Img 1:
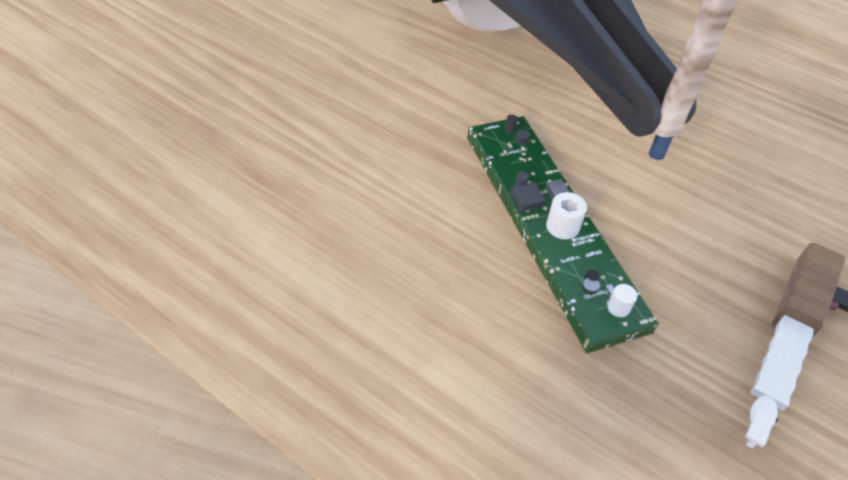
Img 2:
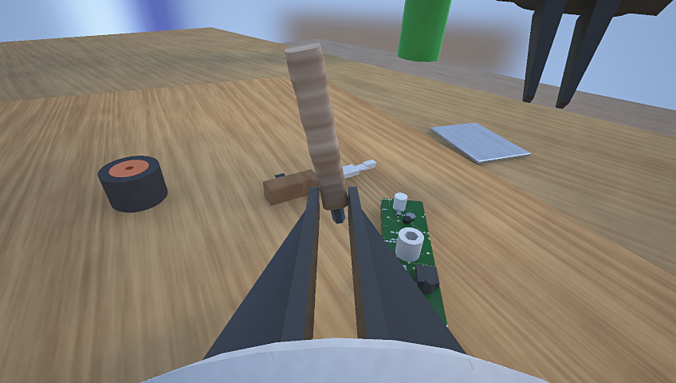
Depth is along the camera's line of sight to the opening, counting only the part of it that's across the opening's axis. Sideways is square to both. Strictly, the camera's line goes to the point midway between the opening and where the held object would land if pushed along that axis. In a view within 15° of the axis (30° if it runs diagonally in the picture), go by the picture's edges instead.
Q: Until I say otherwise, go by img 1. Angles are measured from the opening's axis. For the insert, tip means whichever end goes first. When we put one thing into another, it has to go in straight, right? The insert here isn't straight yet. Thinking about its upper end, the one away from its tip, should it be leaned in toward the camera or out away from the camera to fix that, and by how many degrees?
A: In toward the camera, 14 degrees.
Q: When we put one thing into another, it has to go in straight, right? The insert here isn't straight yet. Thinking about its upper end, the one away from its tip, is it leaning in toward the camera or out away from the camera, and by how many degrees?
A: Out away from the camera, 14 degrees.
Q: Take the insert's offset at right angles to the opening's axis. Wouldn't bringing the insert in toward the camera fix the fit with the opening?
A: Yes
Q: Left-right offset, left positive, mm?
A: -20.8 mm
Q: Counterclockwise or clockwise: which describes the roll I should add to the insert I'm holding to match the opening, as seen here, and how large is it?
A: Clockwise, 11°.
